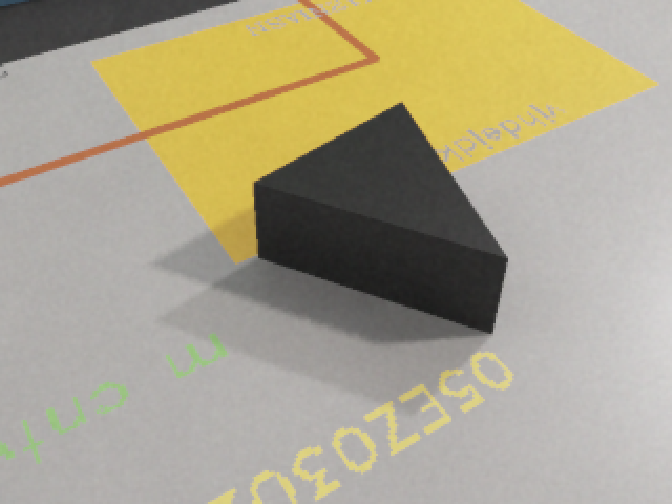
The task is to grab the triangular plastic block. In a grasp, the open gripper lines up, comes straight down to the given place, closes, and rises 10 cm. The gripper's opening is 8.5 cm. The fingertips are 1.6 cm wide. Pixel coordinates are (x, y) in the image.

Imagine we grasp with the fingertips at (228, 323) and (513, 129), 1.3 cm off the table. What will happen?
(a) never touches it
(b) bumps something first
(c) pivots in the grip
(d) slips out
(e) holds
e
